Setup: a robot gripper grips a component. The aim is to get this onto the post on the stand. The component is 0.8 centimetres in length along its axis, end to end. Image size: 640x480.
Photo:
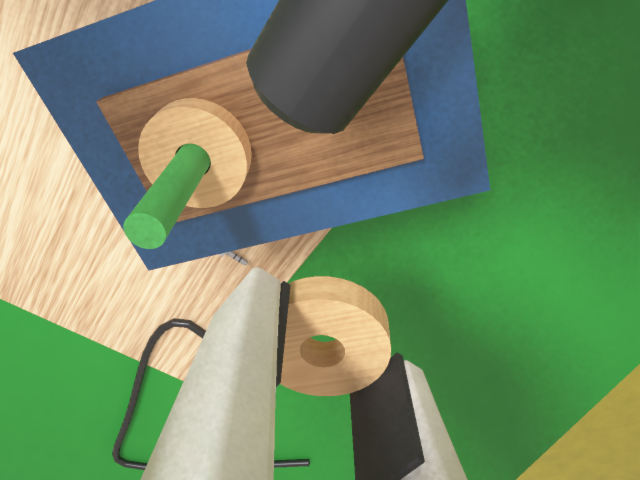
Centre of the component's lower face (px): (324, 326)
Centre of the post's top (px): (144, 231)
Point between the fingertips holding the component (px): (322, 342)
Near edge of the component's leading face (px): (346, 279)
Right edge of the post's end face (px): (165, 237)
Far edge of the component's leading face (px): (304, 367)
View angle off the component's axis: 44°
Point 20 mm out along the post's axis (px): (102, 294)
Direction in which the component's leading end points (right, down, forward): [0.05, -0.55, 0.83]
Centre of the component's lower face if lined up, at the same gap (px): (142, 235)
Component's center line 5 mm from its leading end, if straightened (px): (323, 342)
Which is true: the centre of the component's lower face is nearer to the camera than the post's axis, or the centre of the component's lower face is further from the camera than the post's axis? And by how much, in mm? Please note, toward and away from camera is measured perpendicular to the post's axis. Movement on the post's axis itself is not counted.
Further, 10 mm
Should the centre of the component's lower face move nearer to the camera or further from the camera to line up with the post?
Nearer
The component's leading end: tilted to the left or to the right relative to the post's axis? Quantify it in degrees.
0°
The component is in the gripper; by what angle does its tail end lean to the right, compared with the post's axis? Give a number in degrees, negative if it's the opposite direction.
0
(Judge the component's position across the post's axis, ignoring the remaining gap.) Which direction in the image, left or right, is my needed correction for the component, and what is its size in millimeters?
Left, 42 mm
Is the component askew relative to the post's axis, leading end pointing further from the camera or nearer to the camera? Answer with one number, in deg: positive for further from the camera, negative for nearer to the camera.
0
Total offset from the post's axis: 44 mm
